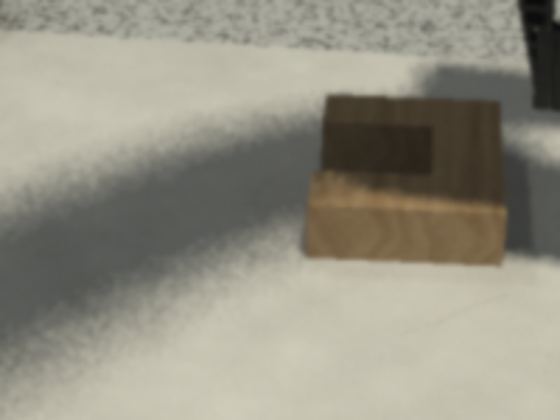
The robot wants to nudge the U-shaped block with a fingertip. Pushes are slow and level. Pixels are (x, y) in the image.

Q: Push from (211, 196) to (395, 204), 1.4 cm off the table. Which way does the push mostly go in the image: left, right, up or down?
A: right

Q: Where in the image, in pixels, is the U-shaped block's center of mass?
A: (422, 175)

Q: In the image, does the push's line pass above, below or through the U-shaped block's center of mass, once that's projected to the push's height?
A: Below it

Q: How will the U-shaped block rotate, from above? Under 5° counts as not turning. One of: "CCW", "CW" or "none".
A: CCW
